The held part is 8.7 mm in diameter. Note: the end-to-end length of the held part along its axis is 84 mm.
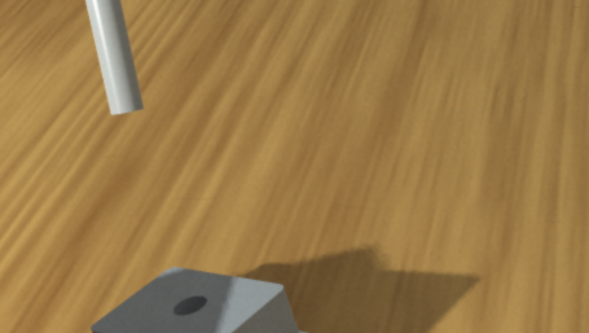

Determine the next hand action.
Tilt the held part's rear end 9.1° to the left and 12.6° nearer to the camera, pivoting on its tip. Shift the held part 4 mm to the left and 3 mm further from the camera. Then push it straight in.
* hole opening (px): [190, 305]
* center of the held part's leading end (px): [127, 111]
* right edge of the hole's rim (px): [206, 299]
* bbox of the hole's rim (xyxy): [173, 295, 206, 315]
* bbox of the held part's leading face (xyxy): [111, 108, 144, 114]
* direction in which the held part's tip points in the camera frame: [0.17, 0.95, 0.26]
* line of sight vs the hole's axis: 63.5°
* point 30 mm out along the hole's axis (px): [154, 215]
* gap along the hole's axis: 61 mm
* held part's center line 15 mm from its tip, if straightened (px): [106, 57]
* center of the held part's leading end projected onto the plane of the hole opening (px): [202, 304]
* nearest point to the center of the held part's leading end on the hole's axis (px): [113, 113]
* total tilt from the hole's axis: 15.5°
